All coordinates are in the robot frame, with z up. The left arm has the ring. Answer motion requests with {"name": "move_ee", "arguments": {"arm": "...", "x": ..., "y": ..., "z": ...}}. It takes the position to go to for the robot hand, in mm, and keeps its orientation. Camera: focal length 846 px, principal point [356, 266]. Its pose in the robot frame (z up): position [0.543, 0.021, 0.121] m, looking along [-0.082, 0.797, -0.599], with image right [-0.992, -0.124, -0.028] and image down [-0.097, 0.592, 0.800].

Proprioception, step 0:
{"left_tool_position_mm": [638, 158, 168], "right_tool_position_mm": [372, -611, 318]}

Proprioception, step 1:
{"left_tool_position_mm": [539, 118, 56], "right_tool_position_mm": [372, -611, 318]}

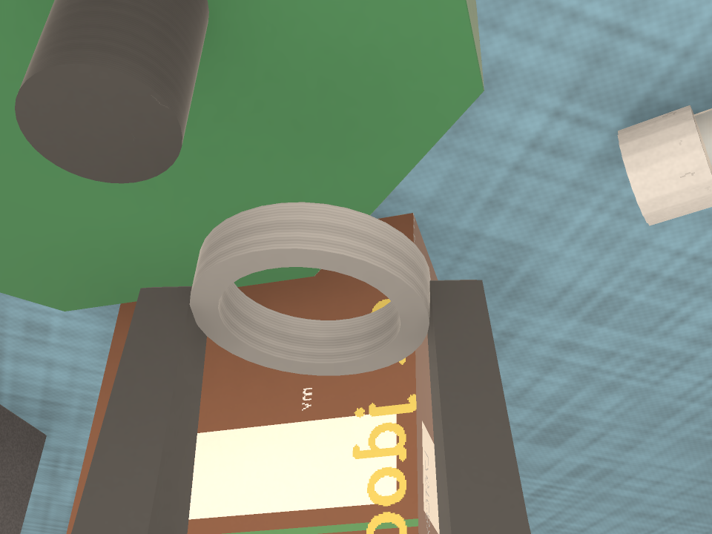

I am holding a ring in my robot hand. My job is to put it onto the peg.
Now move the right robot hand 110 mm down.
{"name": "move_ee", "arguments": {"arm": "right", "x": 372, "y": -611, "z": 208}}
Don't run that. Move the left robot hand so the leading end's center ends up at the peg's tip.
{"name": "move_ee", "arguments": {"arm": "left", "x": 567, "y": 101, "z": 50}}
